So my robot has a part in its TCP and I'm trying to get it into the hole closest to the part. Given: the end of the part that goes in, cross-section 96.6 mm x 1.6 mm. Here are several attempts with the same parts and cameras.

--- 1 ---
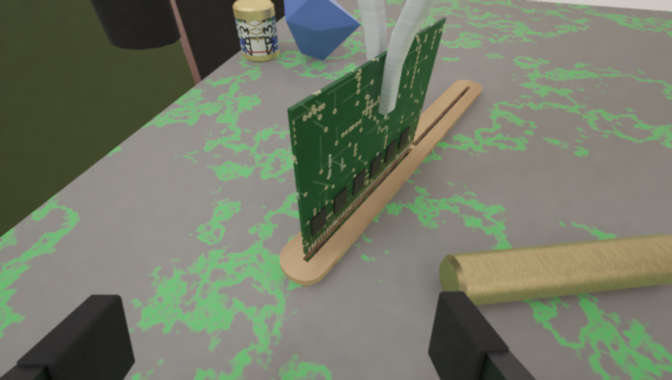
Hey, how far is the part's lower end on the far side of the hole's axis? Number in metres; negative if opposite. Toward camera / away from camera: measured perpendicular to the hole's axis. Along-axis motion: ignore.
0.000
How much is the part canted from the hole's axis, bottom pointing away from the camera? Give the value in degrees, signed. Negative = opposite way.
0
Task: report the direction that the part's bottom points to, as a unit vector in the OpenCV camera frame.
[-0.02, 0.68, 0.73]

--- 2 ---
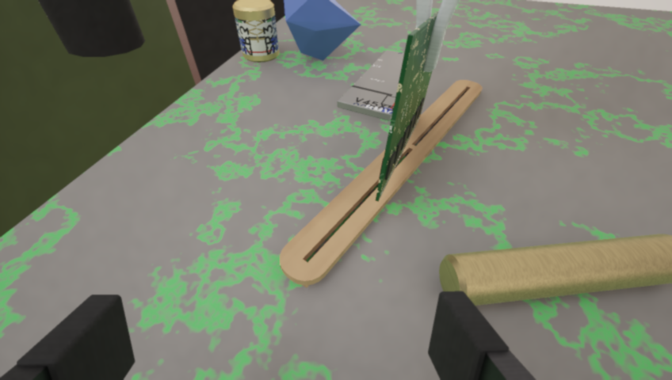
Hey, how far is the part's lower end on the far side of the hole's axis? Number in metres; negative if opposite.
+0.032
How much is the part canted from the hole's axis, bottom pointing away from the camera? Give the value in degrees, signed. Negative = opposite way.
-7
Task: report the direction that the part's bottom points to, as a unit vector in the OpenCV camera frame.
[-0.06, 0.76, 0.64]

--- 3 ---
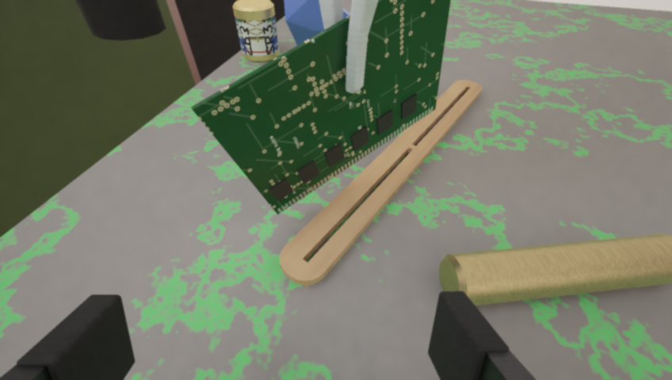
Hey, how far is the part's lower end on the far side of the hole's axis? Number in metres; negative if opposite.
+0.008
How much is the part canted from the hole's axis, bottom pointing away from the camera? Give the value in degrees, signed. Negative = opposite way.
+14
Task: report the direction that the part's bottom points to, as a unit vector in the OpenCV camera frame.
[0.19, 0.50, 0.85]

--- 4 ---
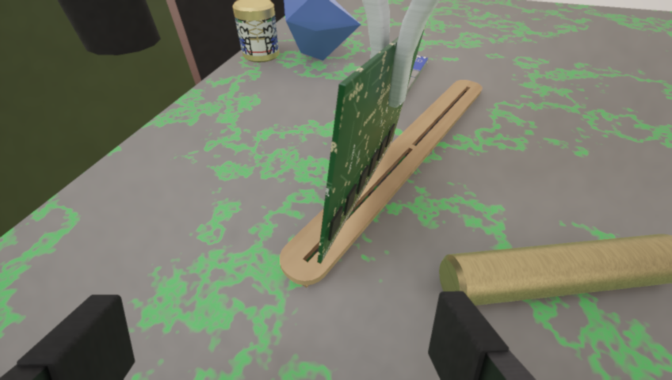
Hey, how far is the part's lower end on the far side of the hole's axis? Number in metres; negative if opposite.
-0.005
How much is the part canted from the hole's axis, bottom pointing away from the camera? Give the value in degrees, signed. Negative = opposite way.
-5
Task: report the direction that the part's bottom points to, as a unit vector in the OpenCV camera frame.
[-0.11, 0.73, 0.68]

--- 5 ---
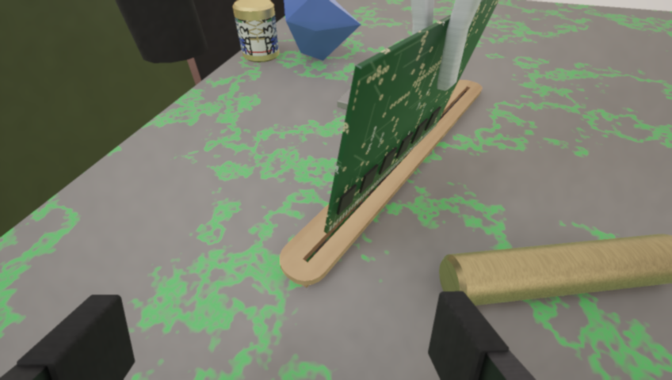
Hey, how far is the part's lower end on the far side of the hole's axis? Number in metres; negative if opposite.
+0.003
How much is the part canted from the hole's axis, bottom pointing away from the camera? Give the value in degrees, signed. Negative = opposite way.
+3
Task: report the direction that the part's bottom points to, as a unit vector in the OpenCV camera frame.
[-0.12, 0.62, 0.78]

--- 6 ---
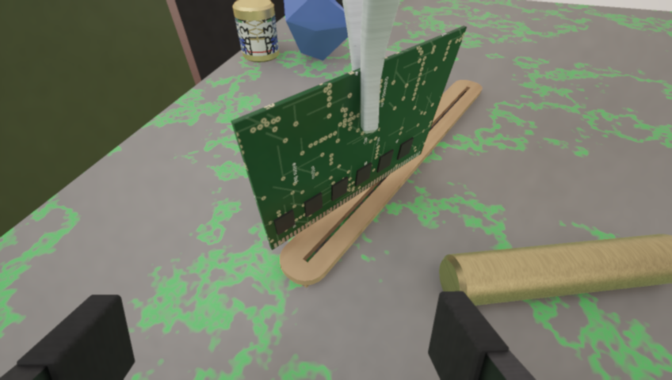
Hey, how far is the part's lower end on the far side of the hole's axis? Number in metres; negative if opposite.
-0.005
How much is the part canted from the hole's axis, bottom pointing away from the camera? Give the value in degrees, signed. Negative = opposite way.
+5
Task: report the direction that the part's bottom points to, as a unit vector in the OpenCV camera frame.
[-0.03, 0.62, 0.79]

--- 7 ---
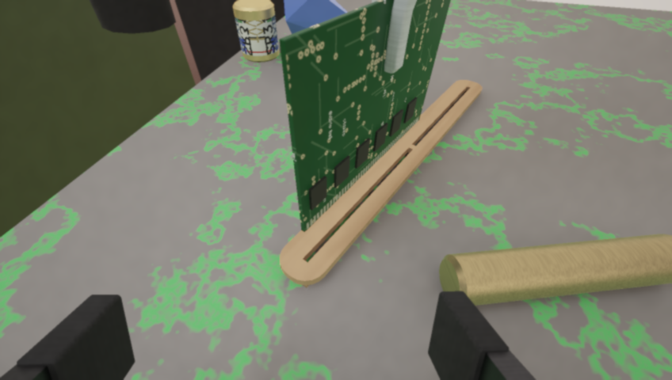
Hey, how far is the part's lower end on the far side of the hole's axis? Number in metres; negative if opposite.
0.000
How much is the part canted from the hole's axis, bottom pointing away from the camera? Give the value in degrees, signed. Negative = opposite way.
0
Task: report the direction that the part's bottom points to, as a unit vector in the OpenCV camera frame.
[-0.01, 0.68, 0.73]

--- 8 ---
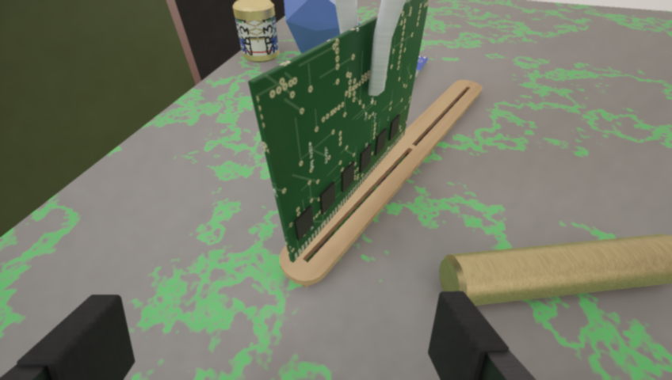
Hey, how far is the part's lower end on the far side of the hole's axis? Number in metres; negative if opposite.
-0.009
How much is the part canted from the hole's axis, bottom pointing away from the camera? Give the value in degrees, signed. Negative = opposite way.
-1
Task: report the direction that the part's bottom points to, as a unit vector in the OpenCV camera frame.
[0.02, 0.70, 0.71]
